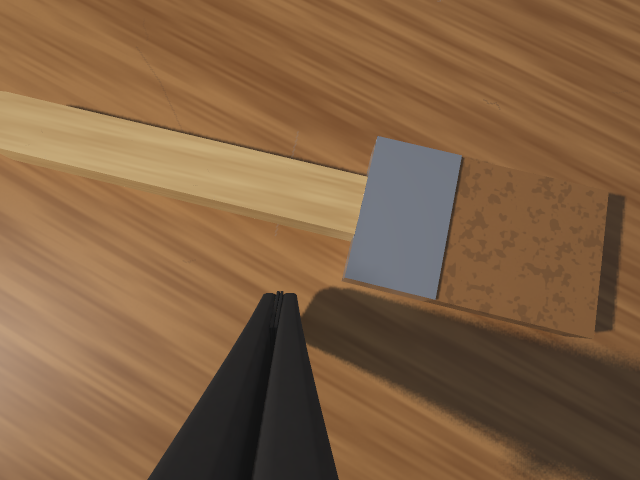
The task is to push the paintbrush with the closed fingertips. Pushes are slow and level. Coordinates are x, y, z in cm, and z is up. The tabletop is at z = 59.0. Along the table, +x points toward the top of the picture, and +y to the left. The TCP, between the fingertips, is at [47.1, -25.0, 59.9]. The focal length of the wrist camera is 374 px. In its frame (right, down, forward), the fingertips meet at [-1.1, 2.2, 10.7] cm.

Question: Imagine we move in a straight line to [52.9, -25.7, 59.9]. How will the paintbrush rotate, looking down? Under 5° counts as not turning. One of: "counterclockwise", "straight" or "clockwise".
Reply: clockwise

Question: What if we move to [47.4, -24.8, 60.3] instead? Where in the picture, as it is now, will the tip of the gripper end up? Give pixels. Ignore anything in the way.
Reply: [274, 304]

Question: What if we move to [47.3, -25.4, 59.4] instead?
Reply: [296, 310]

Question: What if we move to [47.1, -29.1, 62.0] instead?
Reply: [451, 316]
